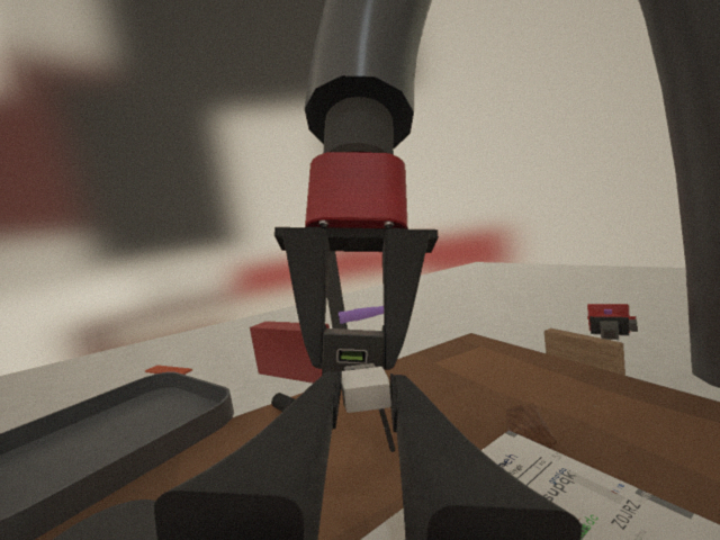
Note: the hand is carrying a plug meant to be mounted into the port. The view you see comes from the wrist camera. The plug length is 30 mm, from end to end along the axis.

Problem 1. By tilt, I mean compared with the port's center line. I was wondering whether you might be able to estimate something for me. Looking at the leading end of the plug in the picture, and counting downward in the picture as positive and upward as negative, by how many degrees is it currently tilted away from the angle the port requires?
-2°

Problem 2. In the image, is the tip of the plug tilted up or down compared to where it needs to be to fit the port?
up

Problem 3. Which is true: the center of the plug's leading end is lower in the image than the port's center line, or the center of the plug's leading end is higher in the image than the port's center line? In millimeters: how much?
lower, 2 mm

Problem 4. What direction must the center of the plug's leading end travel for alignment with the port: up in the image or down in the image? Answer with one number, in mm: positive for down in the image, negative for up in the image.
-2

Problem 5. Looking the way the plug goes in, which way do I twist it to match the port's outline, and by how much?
Clockwise, 8°

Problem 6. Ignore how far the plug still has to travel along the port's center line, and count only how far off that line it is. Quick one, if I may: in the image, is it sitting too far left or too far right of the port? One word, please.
right

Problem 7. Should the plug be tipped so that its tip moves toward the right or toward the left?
Its tip should move toward the right.

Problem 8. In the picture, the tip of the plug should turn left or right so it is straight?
right

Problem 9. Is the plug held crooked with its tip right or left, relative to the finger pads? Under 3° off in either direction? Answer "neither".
left

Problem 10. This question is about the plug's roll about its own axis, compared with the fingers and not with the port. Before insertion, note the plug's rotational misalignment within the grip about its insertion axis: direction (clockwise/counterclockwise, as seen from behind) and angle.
Counterclockwise, 8°

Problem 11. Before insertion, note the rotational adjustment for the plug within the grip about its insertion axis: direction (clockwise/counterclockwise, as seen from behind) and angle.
Clockwise, 8°

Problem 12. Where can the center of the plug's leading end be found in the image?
[359, 370]

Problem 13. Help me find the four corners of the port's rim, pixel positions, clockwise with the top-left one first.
[338, 349], [366, 351], [365, 362], [337, 361]

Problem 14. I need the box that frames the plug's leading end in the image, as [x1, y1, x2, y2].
[344, 363, 374, 377]

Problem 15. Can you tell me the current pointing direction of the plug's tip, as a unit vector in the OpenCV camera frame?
[-0.09, -0.01, 1.00]

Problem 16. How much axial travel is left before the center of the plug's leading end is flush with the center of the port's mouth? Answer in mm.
Can't tell exactly from nearly end-on: probably 6 to 23 mm. A look from the side would help.

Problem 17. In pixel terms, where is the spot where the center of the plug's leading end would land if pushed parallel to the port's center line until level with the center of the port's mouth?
[360, 360]
